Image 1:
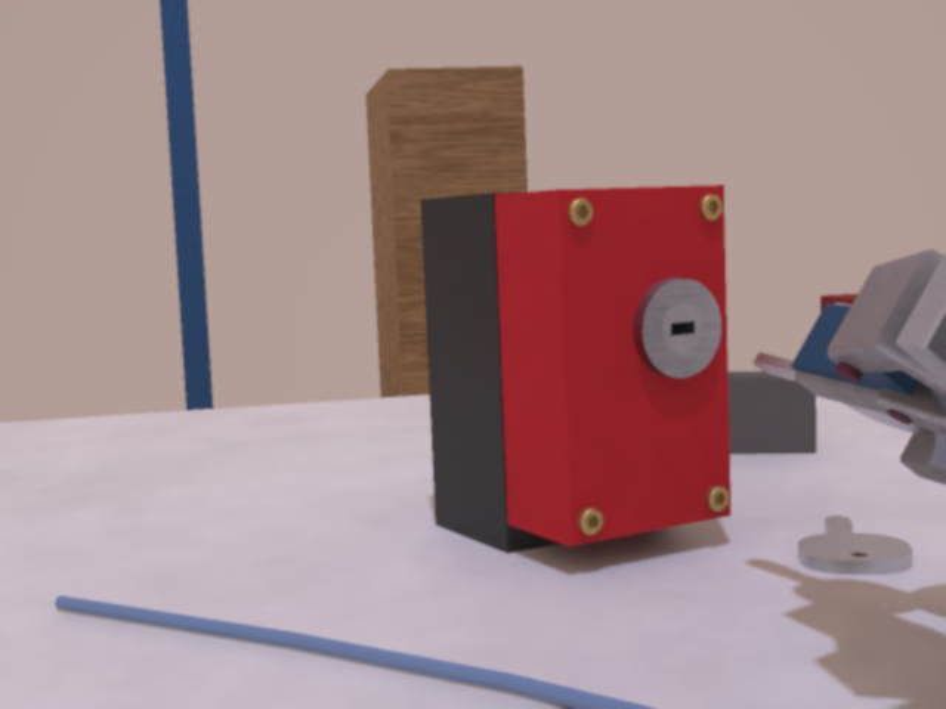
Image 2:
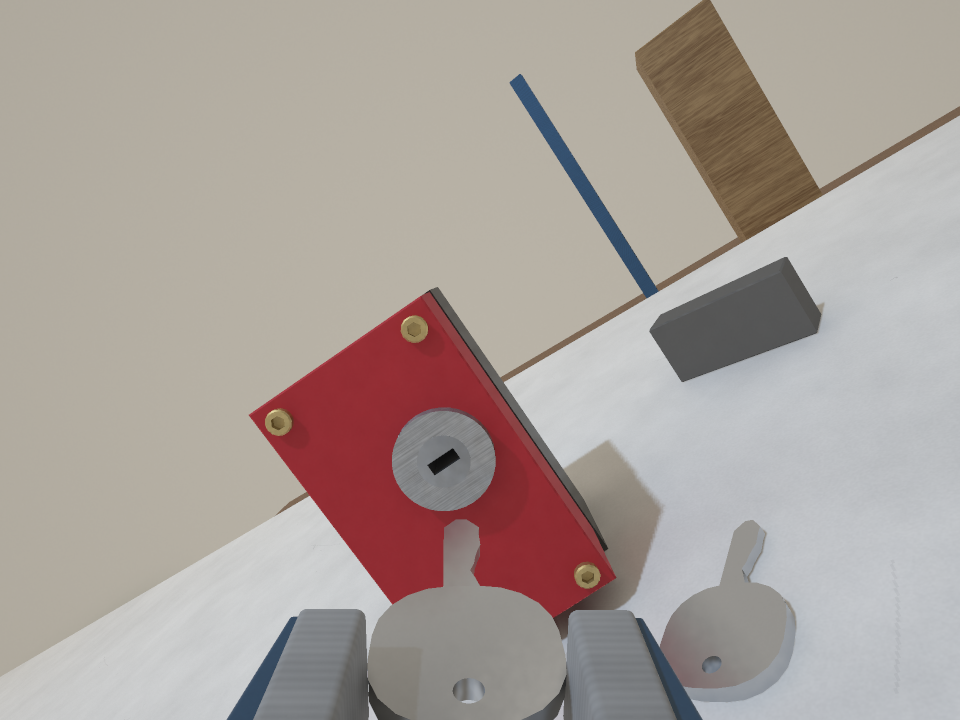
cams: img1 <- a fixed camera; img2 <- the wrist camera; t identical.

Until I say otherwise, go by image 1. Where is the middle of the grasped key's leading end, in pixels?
(757, 360)
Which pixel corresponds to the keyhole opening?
(682, 328)
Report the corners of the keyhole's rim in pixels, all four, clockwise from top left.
(670, 323), (694, 321), (694, 333), (670, 335)
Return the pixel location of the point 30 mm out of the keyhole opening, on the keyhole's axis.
(767, 335)
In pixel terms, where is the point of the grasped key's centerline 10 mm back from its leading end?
(786, 369)
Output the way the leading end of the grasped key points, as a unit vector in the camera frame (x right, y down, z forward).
[-0.46, -0.18, 0.87]
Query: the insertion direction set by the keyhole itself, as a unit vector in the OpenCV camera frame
[-0.49, -0.07, 0.87]
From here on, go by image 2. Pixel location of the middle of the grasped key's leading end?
(461, 524)
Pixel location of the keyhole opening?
(443, 461)
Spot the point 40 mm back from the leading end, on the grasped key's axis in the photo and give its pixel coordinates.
(467, 685)
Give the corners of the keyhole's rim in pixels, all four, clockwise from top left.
(427, 465), (452, 447), (460, 458), (434, 475)
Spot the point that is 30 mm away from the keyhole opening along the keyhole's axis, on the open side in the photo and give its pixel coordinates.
(436, 512)
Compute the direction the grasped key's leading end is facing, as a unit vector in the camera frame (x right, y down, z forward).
[-0.05, -0.25, 0.97]
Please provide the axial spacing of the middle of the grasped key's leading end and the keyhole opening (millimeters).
25.3 mm
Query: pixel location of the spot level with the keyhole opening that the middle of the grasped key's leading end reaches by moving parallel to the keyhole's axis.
(462, 480)
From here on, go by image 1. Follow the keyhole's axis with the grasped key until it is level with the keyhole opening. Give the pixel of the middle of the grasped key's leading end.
(686, 353)
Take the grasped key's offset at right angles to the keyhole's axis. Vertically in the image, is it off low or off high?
Low
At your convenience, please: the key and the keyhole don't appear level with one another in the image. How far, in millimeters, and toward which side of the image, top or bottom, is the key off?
Toward the bottom, 6.0 mm
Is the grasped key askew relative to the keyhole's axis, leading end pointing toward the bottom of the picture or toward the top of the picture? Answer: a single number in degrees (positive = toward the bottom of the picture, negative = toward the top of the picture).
-7
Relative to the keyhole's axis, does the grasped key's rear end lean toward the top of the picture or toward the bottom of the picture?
Down
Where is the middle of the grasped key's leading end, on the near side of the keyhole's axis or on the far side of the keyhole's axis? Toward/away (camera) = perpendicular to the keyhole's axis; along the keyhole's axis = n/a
Far side
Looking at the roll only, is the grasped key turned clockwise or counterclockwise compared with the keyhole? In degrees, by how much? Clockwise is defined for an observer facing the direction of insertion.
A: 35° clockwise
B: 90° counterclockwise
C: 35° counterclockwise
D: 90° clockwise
A
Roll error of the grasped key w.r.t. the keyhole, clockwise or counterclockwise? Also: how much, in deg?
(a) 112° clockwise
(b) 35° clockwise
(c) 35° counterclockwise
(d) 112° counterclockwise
b
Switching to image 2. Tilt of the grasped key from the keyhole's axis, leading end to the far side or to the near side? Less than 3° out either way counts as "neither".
Near side
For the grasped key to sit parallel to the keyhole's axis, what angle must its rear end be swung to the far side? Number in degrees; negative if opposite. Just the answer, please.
-6
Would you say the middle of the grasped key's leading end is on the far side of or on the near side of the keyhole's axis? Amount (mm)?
Far side, 4.1 mm
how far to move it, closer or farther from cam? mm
closer, 4.1 mm
